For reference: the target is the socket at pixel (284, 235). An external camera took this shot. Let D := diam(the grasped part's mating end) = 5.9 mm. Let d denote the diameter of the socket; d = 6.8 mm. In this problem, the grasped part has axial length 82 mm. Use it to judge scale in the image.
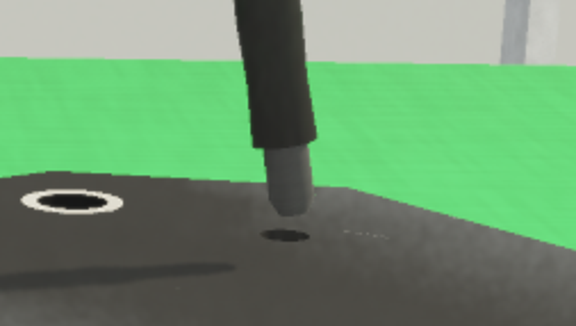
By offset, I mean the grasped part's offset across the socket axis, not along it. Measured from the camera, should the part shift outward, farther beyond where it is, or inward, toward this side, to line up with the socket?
Outward
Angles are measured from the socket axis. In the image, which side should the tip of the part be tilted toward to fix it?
Left
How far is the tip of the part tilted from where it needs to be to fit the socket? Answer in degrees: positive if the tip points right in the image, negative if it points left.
+10°
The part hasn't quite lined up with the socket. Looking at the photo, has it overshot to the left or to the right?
It has overshot to the right.
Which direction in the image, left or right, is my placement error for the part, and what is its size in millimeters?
Right, 1.0 mm
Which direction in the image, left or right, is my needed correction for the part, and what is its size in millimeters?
Left, 1.0 mm
